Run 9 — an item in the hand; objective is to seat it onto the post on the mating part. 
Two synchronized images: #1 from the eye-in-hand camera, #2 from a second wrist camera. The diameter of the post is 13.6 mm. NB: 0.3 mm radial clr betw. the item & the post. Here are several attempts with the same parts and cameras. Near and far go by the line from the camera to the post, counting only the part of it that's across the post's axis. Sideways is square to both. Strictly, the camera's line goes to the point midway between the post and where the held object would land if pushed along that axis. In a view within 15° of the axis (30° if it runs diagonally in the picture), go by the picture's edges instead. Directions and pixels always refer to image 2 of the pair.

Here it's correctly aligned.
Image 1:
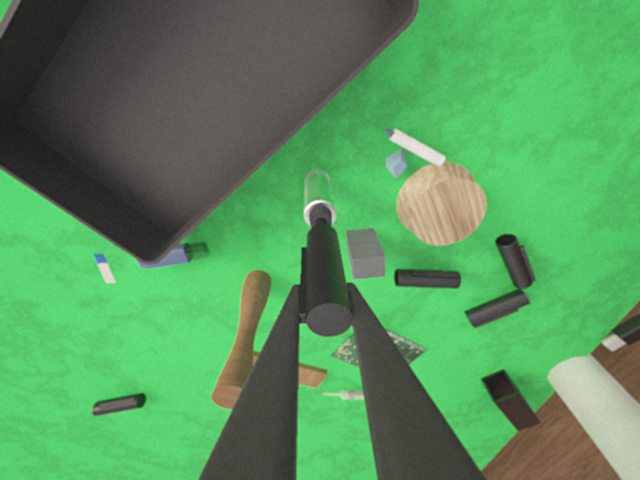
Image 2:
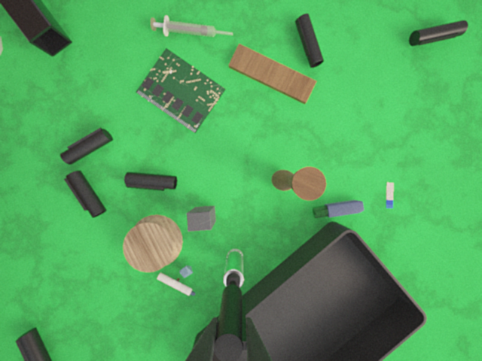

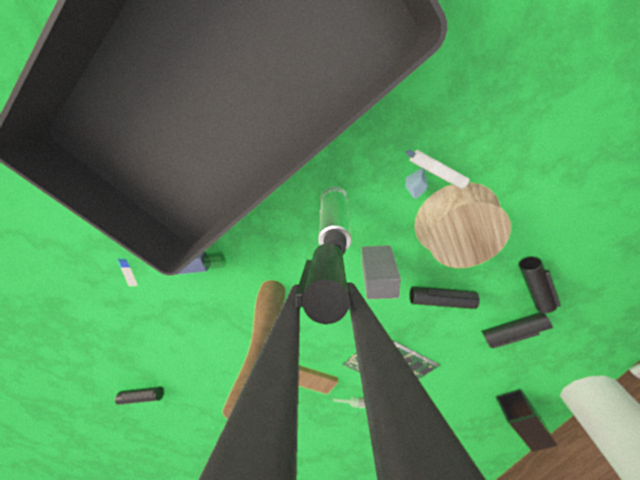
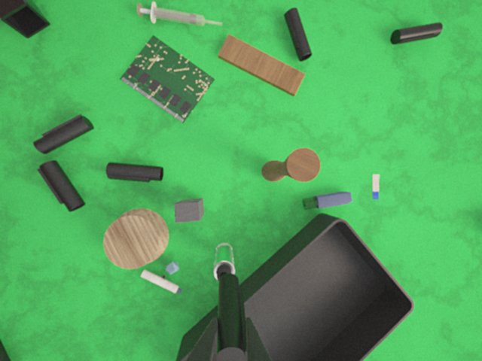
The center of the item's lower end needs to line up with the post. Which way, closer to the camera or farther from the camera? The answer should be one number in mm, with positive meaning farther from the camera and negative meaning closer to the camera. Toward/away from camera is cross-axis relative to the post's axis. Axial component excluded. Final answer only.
-0.5
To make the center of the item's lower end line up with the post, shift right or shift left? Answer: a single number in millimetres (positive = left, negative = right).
+3.9
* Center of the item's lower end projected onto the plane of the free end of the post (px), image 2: (228, 279)
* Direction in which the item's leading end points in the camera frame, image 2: [-0.07, -0.33, 0.94]

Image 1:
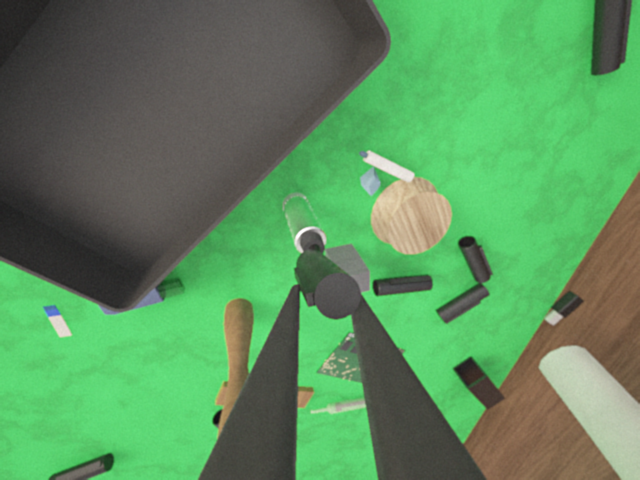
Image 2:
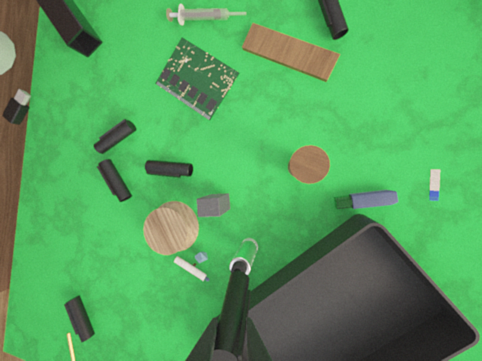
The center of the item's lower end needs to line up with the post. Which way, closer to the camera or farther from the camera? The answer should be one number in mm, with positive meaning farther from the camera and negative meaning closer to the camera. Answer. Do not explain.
+2.9
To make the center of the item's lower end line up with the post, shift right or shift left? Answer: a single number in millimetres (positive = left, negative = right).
+3.5
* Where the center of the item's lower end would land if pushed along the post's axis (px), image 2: (241, 274)
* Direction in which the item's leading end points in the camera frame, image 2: [0.16, -0.41, 0.90]

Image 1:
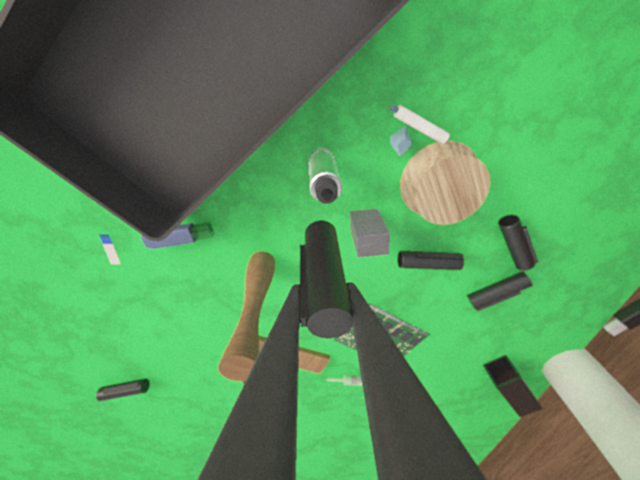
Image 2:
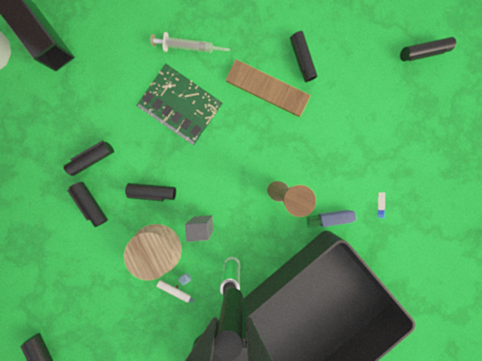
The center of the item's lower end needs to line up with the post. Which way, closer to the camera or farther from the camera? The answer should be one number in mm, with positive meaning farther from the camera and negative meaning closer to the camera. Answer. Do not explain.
+10.7
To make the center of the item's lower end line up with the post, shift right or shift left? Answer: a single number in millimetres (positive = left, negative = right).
+3.8
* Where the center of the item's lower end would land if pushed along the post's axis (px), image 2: (234, 285)
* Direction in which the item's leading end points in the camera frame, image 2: [0.02, 0.08, 1.00]

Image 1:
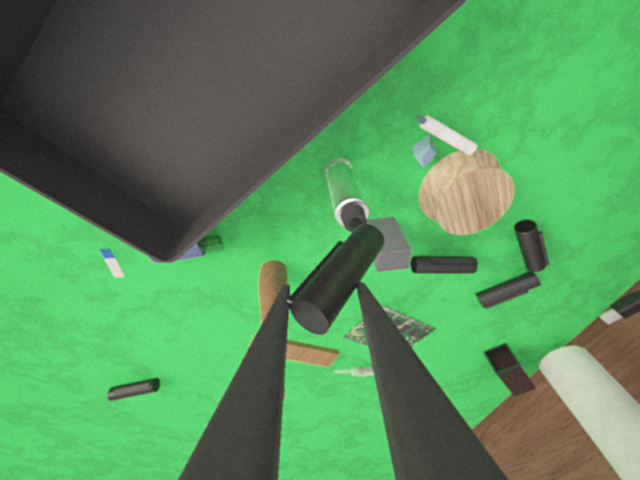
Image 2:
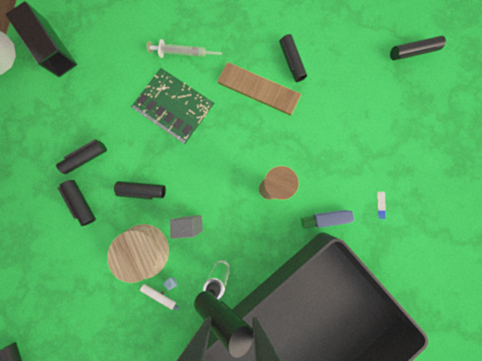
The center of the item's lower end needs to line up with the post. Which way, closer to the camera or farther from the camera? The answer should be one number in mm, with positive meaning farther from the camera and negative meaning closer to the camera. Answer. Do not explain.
-2.0
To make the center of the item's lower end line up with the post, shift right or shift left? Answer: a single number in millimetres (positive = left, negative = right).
-3.7
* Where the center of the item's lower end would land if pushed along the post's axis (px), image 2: (205, 296)
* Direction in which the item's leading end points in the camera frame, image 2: [-0.54, 0.07, 0.84]
